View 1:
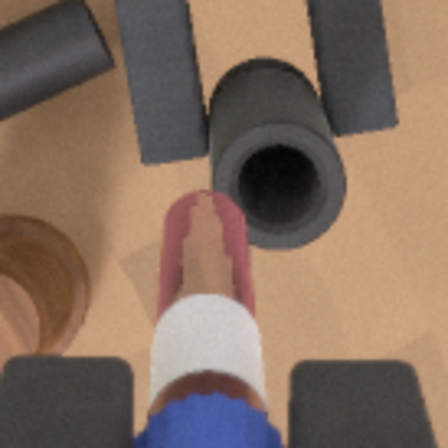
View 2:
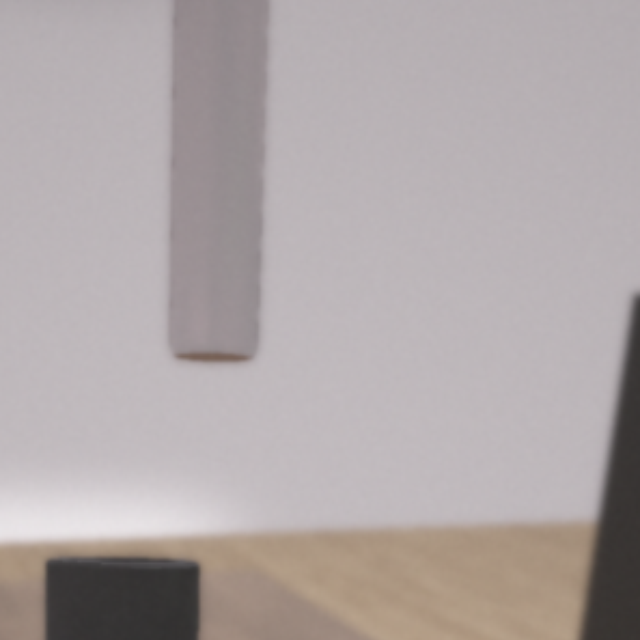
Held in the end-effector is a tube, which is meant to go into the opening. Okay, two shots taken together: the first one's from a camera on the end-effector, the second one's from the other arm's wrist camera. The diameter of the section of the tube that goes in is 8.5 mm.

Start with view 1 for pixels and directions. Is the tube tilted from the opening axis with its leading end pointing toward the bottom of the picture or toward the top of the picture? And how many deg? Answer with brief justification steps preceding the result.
Leading end at [204, 228]
50 mm back along its center line: [208, 419]
If it were straight, that would be at [209, 423]
The difference has a component of 3.5 px toward the top of the picture
At about 13.05 px/mm, that's 3.5 / 13.05 = 0.3 mm
Its back end leans asin(0.3 / 50) = 0° that way
Answer: 0°
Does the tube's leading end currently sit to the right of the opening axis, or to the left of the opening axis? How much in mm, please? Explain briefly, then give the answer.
Leading end at [204, 228], opening at [279, 186]
Gap along the axis ≈ 18.8 mm
Pushed straight in, it lands at [203, 181]
Its miss has a component of 75.5 px to the left
Scale that way ≈ 8.97 px/mm
Offset = 75.5 / 8.97 = 8.4 mm
Answer: Left, 8.4 mm
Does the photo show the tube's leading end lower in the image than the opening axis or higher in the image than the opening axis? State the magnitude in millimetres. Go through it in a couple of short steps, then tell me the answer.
Leading end at [204, 228], opening at [279, 186]
Gap along the axis ≈ 18.8 mm
Pushed straight in, it lands at [203, 181]
Its miss has a component of 7.0 px toward the top of the picture
Scale that way ≈ 8.68 px/mm
Offset = 7.0 / 8.68 = 0.8 mm
Answer: Higher, 0.8 mm
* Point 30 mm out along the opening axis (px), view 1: [295, 266]
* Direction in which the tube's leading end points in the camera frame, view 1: [-0.10, -0.29, 0.95]
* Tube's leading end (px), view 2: [213, 358]
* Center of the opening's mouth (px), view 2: [123, 559]
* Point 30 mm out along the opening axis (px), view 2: [125, 231]
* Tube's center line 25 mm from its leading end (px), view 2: [220, 63]
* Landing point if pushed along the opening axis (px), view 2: [208, 562]
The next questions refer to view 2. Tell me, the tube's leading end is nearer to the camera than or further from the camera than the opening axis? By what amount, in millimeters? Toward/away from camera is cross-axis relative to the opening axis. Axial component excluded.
Nearer, 1.6 mm
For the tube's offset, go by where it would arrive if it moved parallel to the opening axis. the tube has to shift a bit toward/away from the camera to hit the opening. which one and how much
away, 1.6 mm
